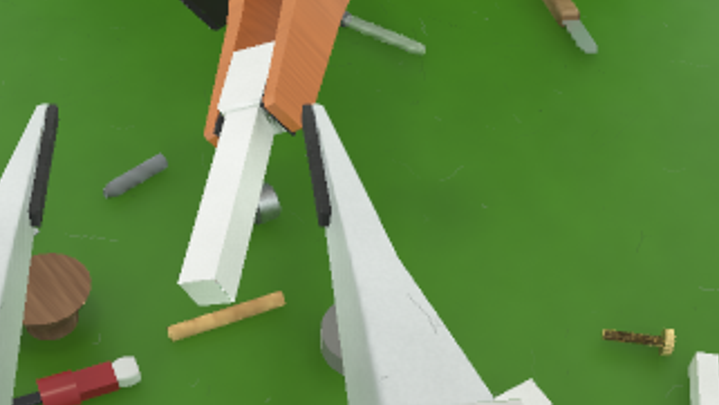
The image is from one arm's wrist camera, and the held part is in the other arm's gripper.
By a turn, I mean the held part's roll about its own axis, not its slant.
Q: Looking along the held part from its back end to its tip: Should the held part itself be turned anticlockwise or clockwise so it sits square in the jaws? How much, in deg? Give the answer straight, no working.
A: Clockwise, 16.7°

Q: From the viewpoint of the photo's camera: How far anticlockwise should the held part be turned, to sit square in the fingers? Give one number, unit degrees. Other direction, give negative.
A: +16.7

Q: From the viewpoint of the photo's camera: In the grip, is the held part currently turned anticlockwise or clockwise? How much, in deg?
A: Clockwise, 16.7°
